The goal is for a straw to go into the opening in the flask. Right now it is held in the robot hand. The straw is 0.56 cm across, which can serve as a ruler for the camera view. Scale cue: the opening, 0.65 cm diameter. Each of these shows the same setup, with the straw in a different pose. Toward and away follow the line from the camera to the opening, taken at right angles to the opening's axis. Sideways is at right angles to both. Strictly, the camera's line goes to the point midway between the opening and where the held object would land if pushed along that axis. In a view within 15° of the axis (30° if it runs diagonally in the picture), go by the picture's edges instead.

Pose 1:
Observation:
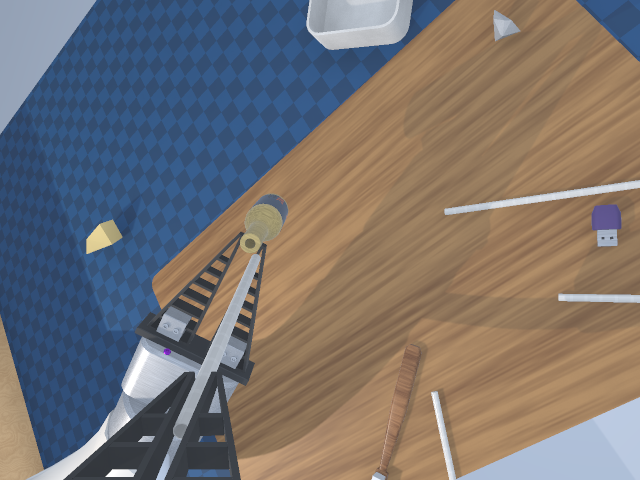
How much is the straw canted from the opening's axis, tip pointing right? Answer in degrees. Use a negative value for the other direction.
-2

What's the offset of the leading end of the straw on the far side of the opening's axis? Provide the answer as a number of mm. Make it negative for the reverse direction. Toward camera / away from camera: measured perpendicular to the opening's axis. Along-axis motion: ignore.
6

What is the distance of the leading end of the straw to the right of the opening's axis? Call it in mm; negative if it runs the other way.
8
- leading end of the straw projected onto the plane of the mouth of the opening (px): (256, 257)

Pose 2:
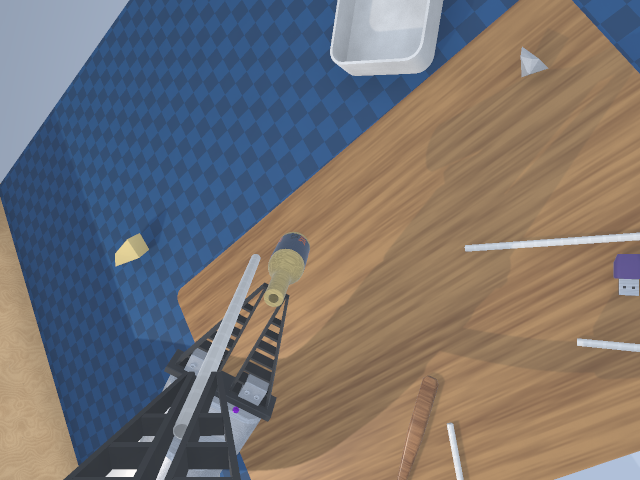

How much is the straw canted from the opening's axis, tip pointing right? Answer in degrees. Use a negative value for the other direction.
-3

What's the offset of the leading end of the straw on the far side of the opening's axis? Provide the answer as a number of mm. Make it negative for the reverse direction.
-21

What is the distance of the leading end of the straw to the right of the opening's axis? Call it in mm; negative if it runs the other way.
-21
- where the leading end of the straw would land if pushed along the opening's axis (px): (256, 257)

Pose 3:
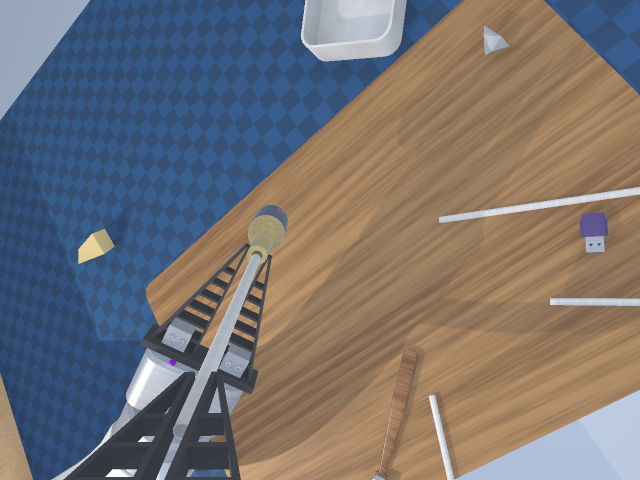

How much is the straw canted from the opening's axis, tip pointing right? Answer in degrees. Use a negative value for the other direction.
0

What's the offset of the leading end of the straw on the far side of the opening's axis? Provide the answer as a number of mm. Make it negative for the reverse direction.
0

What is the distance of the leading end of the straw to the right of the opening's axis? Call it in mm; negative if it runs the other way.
0
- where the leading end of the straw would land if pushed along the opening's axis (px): (257, 255)

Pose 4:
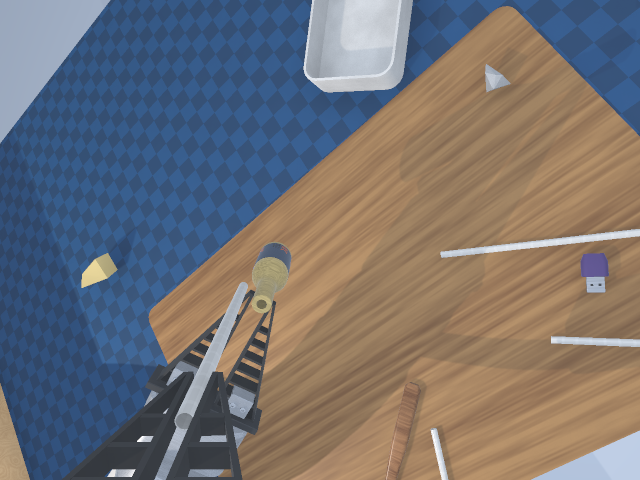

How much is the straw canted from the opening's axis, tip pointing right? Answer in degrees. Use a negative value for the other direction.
0

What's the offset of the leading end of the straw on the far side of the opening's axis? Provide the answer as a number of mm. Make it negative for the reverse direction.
-8

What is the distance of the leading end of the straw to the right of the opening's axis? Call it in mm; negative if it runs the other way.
-14
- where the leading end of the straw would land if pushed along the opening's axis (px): (243, 285)

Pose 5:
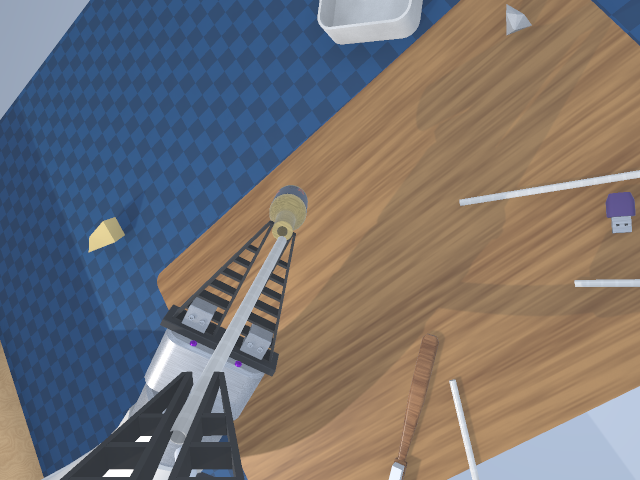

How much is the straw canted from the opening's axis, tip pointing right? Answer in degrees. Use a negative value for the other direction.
5

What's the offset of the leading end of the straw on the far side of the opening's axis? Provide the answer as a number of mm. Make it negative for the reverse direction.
4

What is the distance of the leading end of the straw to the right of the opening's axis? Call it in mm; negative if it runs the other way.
1
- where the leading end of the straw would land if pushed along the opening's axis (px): (282, 238)

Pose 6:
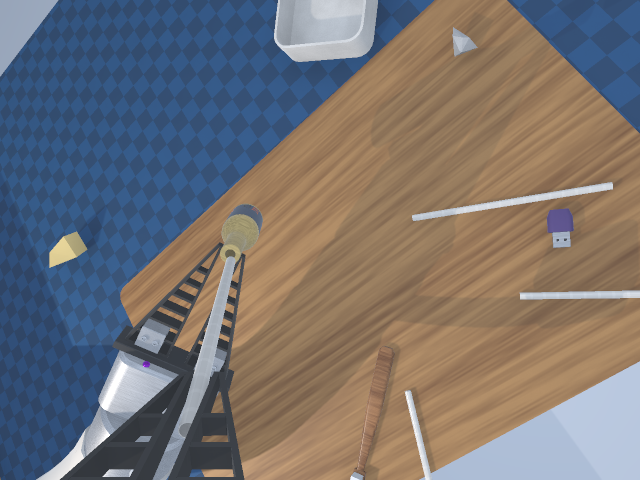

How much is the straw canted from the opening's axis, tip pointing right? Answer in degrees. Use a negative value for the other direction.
-3

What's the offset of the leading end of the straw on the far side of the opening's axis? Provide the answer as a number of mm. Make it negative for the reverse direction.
1

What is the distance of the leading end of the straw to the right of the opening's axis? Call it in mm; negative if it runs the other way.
2
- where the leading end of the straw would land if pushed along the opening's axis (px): (232, 257)

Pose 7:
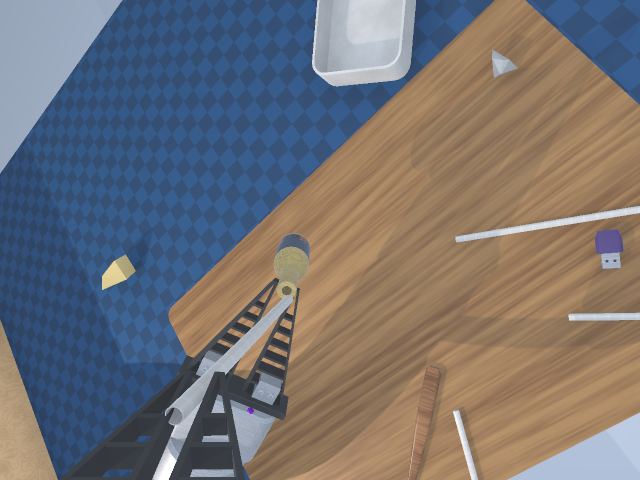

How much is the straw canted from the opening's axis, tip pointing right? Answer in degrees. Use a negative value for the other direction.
10

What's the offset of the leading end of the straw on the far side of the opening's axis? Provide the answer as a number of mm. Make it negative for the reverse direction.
0

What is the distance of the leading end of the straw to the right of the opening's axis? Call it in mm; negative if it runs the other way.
2
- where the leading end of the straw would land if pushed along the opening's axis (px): (289, 290)

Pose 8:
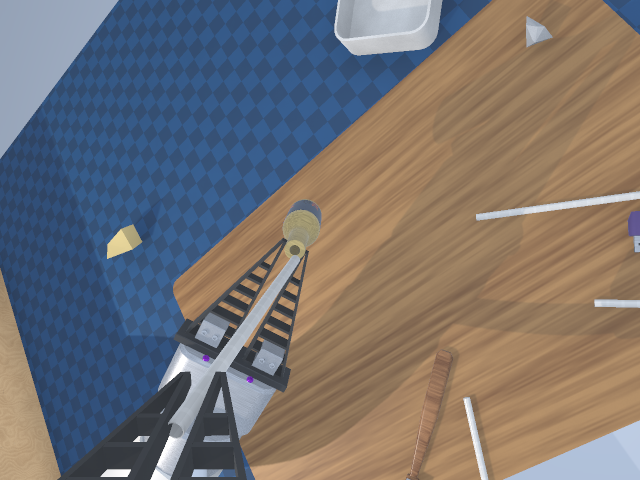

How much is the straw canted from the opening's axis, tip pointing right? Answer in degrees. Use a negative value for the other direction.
7

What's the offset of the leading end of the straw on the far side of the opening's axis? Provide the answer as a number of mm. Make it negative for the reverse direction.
5

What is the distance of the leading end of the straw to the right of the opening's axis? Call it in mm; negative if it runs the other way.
2
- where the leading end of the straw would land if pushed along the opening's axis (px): (295, 258)
